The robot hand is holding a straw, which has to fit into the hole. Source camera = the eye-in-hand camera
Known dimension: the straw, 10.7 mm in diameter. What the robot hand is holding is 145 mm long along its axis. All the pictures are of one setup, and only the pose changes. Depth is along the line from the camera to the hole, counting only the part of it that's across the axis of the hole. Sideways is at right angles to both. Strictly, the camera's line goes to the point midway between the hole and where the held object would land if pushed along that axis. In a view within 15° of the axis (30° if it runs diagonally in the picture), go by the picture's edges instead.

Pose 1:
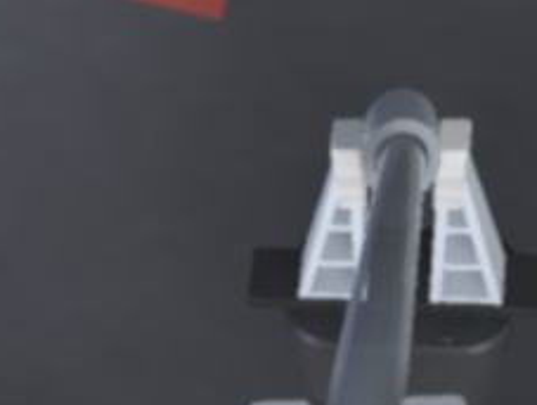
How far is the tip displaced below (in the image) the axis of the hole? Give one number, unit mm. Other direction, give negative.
-2.2

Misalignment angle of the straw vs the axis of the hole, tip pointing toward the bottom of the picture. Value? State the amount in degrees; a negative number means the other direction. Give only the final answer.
0

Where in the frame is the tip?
(401, 164)

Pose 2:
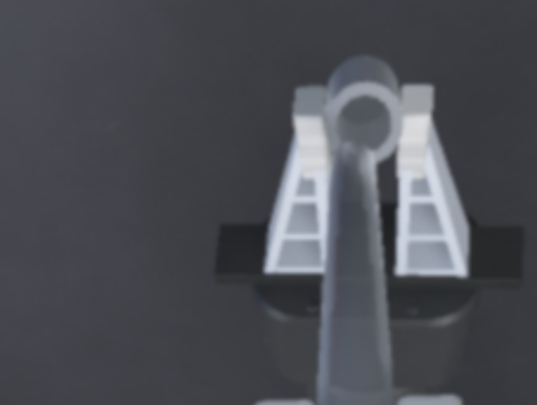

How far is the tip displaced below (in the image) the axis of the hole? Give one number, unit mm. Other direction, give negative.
+5.4

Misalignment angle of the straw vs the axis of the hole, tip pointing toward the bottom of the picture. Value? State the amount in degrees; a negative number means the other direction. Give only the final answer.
0

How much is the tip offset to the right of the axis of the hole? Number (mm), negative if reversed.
-2.7

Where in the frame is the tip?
(351, 164)

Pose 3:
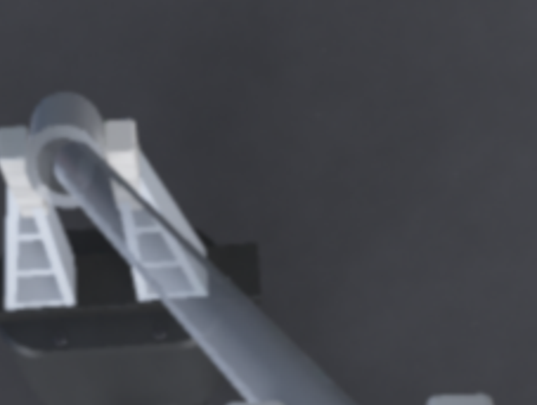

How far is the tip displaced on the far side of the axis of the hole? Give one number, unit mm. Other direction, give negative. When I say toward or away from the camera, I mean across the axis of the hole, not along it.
-4.8

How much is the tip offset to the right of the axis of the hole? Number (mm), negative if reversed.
+2.8

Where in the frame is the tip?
(77, 165)

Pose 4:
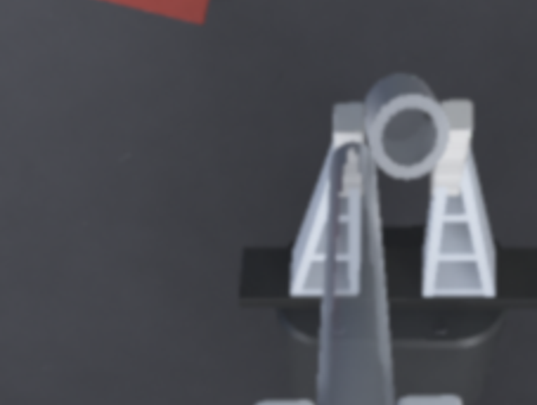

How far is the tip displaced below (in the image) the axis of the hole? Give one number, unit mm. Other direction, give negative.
+3.8

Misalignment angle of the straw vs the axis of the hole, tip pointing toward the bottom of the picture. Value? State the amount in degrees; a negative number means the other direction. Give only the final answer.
-3

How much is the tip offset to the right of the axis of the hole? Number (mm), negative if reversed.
-14.4

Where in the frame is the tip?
(351, 164)

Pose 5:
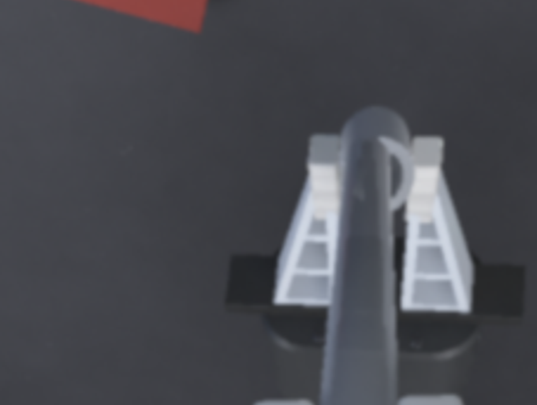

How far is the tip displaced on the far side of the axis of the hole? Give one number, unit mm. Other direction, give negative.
-9.9

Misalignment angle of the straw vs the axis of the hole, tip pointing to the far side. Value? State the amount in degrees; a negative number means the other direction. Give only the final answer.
0

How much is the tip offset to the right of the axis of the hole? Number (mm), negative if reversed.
-2.2

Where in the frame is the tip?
(366, 159)

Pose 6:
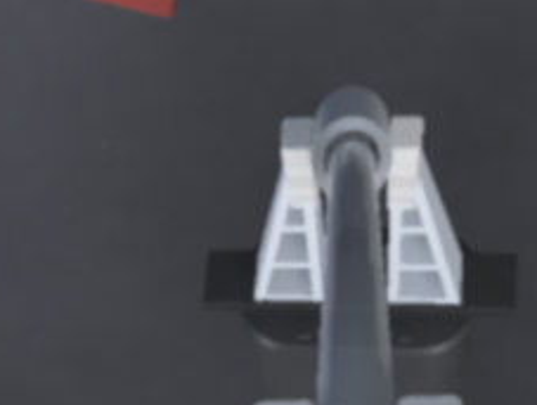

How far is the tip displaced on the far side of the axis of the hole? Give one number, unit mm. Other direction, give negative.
0.0

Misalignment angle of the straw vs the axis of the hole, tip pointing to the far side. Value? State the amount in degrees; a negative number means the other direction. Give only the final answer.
0

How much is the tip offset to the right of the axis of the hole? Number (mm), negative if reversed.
0.0

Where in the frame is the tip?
(351, 164)

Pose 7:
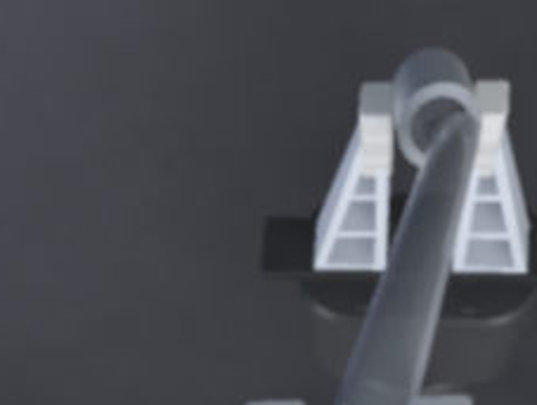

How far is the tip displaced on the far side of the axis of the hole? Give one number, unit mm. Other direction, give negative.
+2.1

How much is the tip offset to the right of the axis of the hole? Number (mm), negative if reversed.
+3.2

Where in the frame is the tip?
(457, 136)

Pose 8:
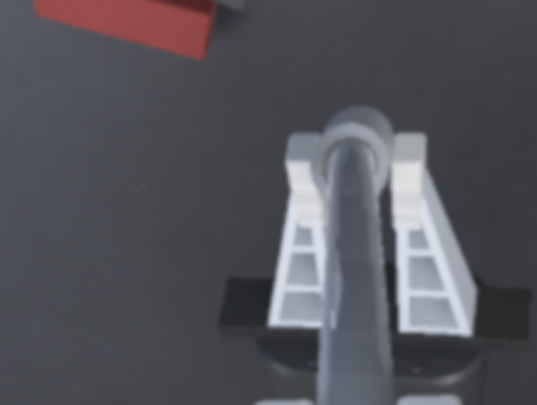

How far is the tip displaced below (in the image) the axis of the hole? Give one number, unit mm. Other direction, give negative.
-1.7

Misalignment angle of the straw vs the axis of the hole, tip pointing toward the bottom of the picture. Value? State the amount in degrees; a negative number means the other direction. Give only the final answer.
-6

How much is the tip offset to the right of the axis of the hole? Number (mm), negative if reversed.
+1.0

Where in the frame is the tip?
(351, 164)
